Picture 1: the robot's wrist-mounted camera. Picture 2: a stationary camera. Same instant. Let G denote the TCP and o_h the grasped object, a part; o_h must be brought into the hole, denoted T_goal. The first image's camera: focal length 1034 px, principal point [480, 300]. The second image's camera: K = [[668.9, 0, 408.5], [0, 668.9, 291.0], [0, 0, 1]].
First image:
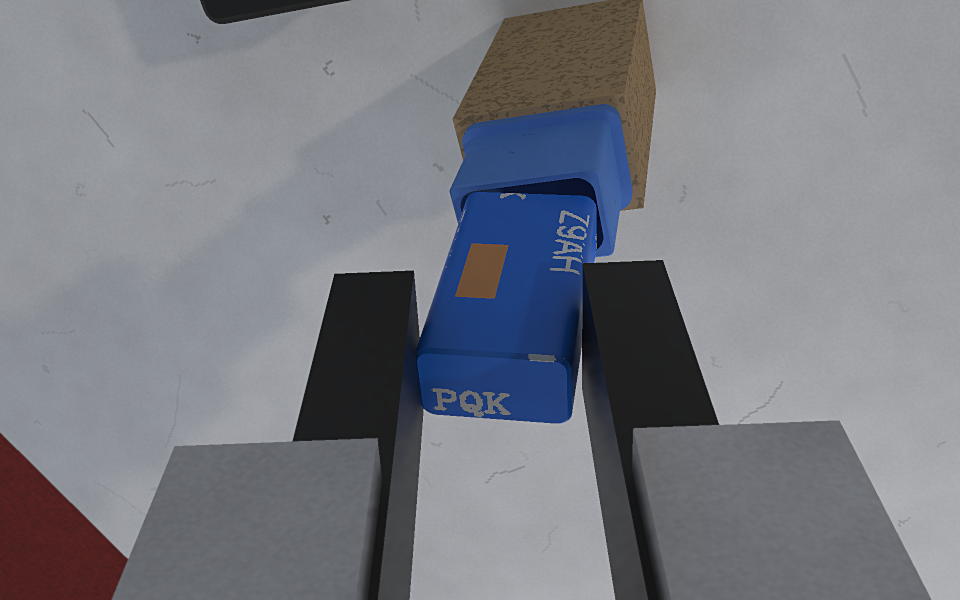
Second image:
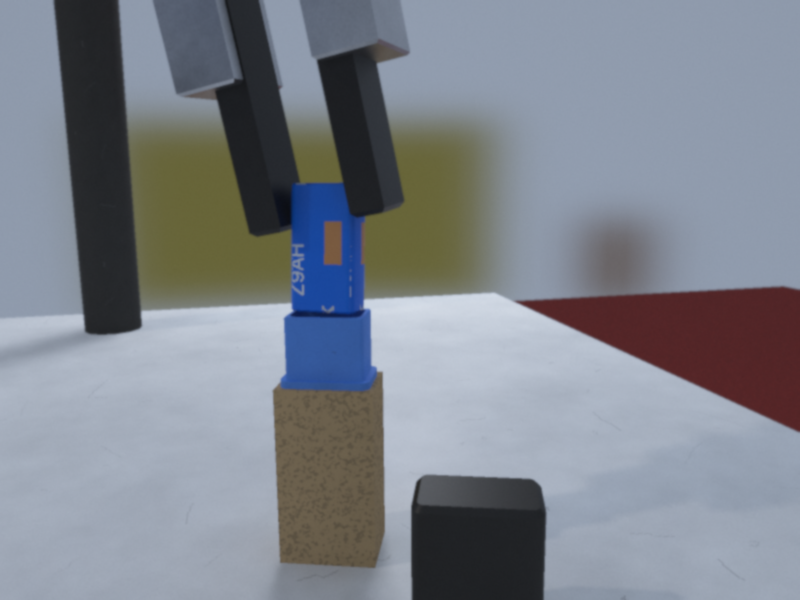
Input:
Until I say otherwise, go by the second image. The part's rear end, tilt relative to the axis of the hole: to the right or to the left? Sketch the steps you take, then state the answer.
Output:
Tip at [327, 310]
30 mm back along its center line: [328, 226]
If it were straight, that would be at [325, 227]
The difference has a component of 2.9 px to the right
At about 2.84 px/mm, that's 2.9 / 2.84 = 1.0 mm
Its rear end leans asin(1.0 / 30) = 2° that way, so its tip points to the left
=> right

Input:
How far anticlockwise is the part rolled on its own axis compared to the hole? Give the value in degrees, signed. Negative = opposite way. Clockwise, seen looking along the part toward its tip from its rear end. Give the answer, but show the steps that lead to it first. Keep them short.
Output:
Across its tip, its midline runs from [299, 309] to [357, 312]
Matched to the hole, that would run from [297, 309] to [359, 311]
So it's rolled about 10° clockwise
=> -10

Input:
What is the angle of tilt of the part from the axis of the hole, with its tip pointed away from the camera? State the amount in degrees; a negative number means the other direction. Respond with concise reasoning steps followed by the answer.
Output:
If it were straight, the part would be seen about 79° from end-on
It's seen about 84° from end-on
Its rear end leans 84 - 79 = 5° further from the camera, so its tip points nearer to the camera
=> -5

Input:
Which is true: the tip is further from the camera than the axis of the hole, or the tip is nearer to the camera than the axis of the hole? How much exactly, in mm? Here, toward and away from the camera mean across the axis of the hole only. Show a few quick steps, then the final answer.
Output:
The second image: tip at [327, 310], hole at [328, 312]
The first image: tip at [531, 224], hole at [531, 221]
Let g be the gap along the axis, d the offset away from the second image's camera, and s the offset to the right in the second image
s ≈ -0.1 mm
In the second image it looks 0.8 mm out along the axis: 0.98 g + 0.2 d = 0.8
In the first image it looks 0.2 mm across the axis (right is positive): 0.63 d - 0.78 s = 0.2
Solving: g = 0.8 mm, d = 0.2 mm
=> further, 0.2 mm
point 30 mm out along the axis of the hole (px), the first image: [505, 309]
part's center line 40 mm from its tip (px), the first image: [497, 367]
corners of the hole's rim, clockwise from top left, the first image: [456, 193], [592, 175], [606, 250], [475, 264]
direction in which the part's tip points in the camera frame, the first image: [0.17, -0.61, 0.77]
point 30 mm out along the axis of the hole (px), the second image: [326, 229]
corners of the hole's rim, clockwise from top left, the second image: [287, 316], [299, 308], [366, 309], [359, 317]
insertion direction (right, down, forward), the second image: [0.01, 0.98, 0.17]
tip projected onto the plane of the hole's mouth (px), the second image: [328, 312]
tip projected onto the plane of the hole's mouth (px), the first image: [532, 222]

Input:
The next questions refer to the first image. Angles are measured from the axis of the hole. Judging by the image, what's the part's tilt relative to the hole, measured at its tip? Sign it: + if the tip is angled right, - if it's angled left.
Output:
-2°

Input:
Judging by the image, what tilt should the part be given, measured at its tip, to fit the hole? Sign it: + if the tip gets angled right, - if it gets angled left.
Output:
2°
